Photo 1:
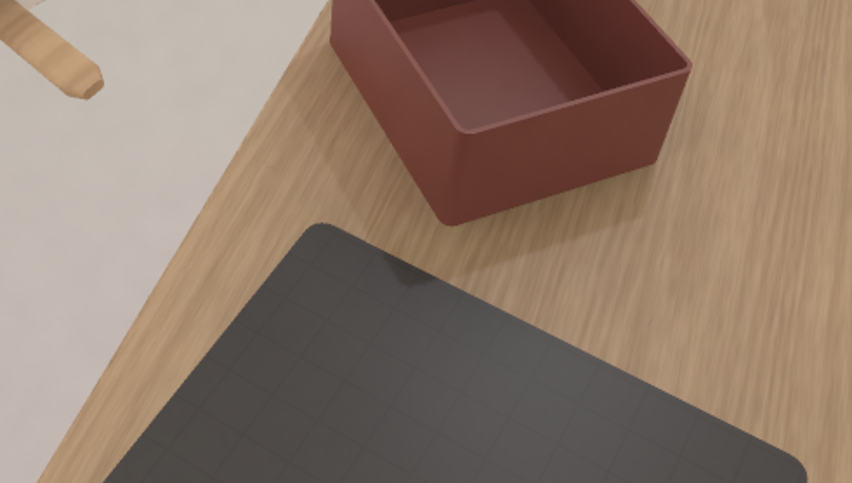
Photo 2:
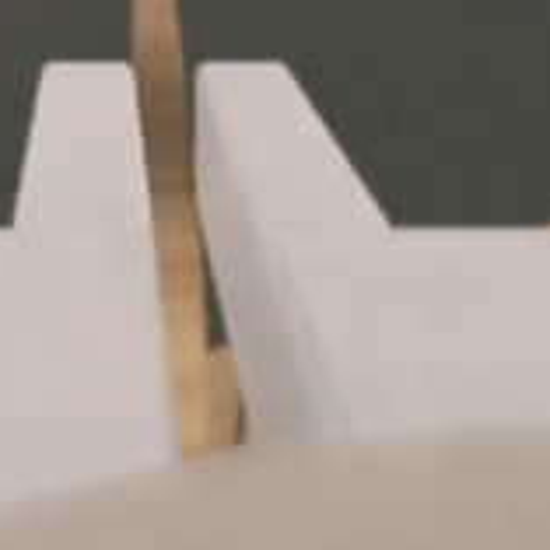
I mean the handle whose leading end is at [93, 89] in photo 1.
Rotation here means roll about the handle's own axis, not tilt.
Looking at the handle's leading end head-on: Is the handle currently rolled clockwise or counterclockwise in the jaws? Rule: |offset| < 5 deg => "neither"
counterclockwise
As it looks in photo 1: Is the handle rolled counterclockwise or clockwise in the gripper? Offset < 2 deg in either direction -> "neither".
counterclockwise
